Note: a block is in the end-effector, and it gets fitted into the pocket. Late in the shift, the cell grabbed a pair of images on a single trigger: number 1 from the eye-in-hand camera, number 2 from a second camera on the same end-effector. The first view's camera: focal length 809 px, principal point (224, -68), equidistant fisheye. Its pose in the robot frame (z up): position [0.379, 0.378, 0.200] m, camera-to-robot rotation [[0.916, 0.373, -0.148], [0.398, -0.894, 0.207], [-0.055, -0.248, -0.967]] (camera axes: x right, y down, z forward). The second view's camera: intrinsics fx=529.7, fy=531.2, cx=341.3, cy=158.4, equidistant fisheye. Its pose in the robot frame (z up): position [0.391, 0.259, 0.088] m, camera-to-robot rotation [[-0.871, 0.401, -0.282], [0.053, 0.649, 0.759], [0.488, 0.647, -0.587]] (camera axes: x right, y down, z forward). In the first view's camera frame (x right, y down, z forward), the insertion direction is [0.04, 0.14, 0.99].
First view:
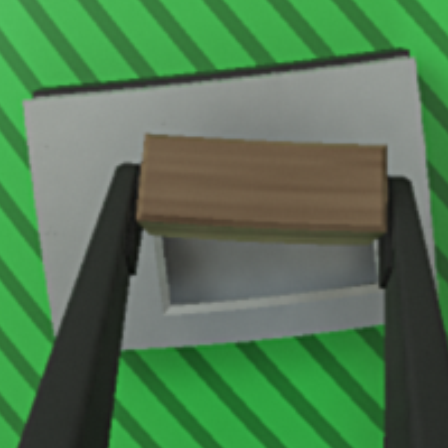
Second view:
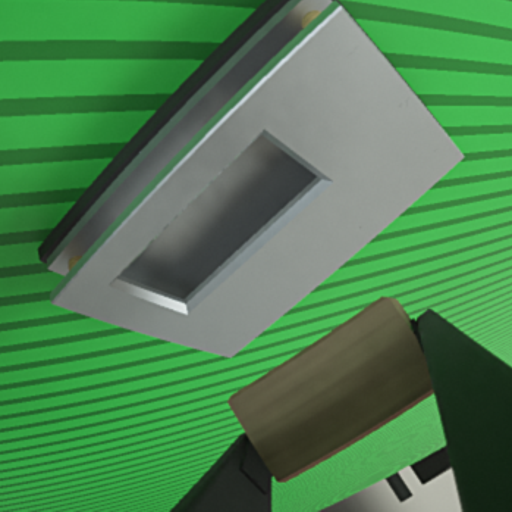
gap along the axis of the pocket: 26 mm
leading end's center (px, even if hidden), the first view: (260, 204)
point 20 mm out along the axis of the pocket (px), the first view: (270, 280)
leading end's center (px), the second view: (312, 347)
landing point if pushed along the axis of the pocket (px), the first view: (260, 180)
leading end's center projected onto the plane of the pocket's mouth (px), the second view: (268, 258)
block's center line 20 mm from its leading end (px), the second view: (364, 426)
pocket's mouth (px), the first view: (269, 254)
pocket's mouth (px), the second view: (219, 234)
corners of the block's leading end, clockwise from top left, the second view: (230, 395), (382, 295), (391, 298), (253, 389)
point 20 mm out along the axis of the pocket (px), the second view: (248, 306)

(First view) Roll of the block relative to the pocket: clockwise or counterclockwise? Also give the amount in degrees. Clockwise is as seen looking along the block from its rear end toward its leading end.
clockwise, 9 deg

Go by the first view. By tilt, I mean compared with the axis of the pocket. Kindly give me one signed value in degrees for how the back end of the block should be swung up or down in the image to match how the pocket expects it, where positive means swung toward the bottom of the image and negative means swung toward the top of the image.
+21°

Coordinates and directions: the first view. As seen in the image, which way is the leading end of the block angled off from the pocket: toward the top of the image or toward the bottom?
bottom
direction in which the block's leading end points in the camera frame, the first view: [0.02, 0.48, 0.88]

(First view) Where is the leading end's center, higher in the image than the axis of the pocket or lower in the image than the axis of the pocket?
higher

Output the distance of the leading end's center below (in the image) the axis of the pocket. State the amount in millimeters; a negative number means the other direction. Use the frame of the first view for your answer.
-17
